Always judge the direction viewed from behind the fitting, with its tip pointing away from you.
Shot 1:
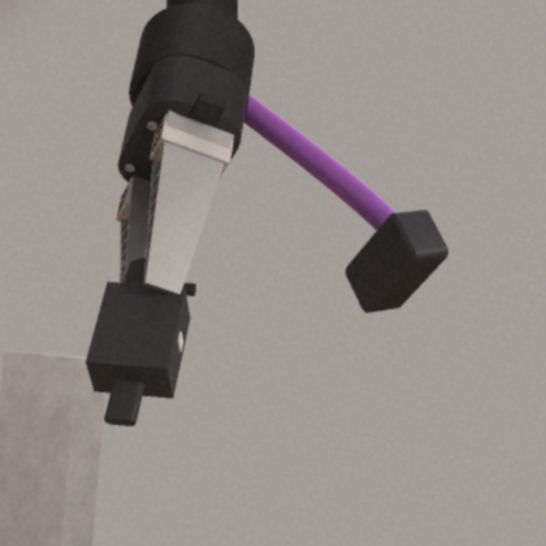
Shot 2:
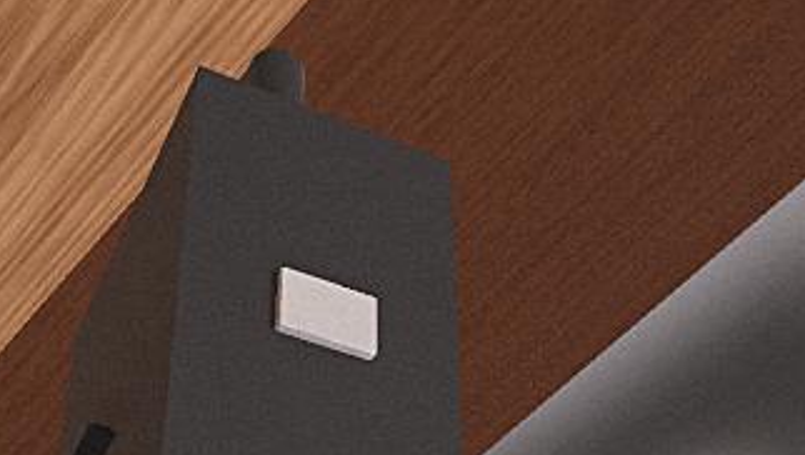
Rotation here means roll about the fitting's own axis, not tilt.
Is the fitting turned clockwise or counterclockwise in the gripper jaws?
Clockwise
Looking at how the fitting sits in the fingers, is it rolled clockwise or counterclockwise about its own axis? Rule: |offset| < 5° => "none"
Clockwise
